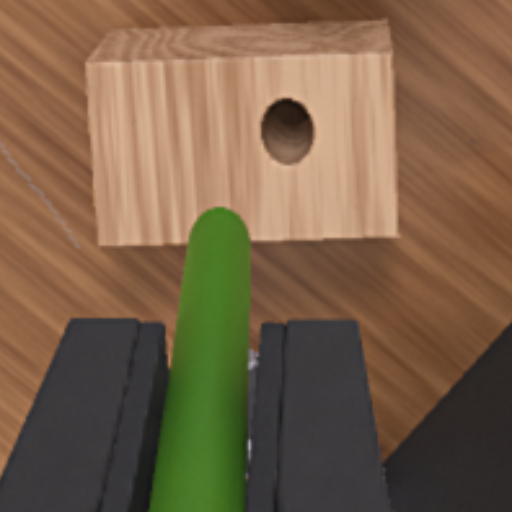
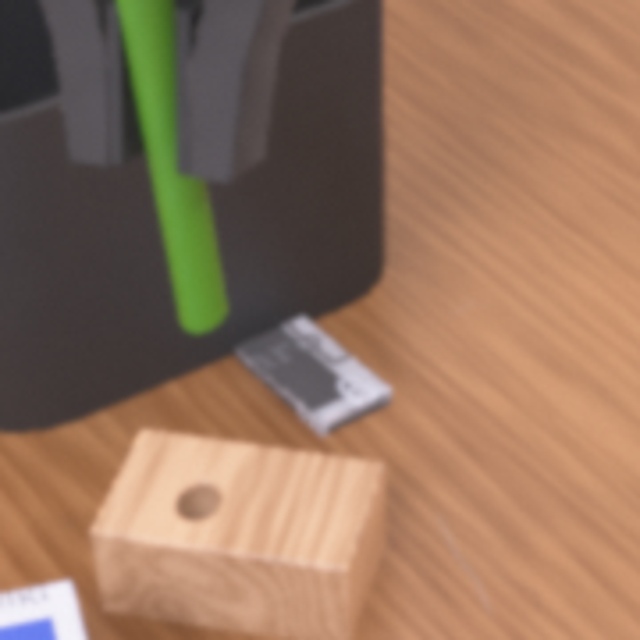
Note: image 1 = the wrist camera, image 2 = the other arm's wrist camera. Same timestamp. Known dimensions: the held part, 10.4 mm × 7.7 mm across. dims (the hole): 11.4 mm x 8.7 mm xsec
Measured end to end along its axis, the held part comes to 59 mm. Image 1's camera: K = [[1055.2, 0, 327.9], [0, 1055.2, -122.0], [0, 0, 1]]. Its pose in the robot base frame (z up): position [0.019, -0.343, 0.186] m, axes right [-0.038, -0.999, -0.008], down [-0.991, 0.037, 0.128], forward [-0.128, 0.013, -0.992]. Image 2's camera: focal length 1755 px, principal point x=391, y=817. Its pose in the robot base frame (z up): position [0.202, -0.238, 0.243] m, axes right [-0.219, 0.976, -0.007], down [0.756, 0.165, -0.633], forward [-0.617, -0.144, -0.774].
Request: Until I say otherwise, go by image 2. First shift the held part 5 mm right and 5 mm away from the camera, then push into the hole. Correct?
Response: Not yet. That move goes the wrong way. Swing the held part's rear end 4° right, pivoting on its tip. Twist it 2° counterclockwise, as seen from its rear end. Move the held part 5 mm left and 5 mm away from the camera. Then push it straight in.
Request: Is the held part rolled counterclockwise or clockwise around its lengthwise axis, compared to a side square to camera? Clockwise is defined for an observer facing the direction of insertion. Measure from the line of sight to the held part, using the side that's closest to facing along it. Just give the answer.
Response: clockwise
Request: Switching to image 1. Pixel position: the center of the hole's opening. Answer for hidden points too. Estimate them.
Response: x=287, y=132
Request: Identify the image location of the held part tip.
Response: x=219, y=244
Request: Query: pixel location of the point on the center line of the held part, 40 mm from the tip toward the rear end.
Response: x=201, y=467
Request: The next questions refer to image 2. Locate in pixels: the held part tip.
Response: x=204, y=318
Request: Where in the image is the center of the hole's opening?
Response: x=198, y=500
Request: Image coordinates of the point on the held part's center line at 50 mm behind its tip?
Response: x=151, y=30
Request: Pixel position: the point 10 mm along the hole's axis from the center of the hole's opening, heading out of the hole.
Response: x=193, y=459
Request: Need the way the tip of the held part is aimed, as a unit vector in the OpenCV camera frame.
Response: [0.08, 0.64, 0.76]
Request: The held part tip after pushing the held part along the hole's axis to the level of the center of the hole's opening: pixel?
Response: x=225, y=514
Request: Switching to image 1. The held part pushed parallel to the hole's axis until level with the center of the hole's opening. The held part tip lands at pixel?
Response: x=249, y=117
